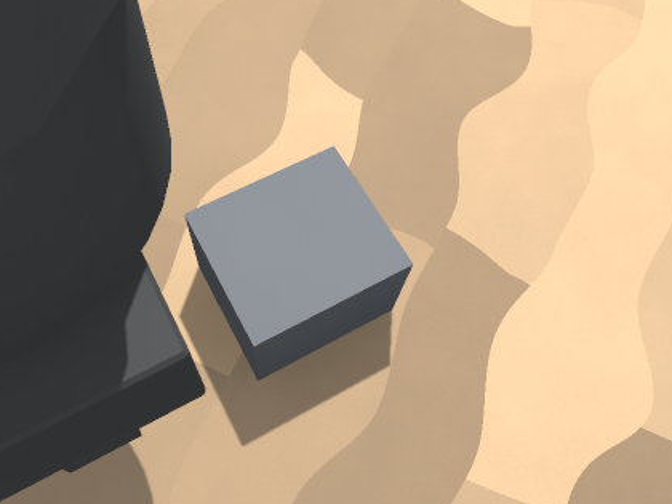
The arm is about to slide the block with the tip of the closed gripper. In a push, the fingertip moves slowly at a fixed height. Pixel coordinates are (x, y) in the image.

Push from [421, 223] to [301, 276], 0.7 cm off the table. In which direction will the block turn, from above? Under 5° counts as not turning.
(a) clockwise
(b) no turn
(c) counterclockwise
b
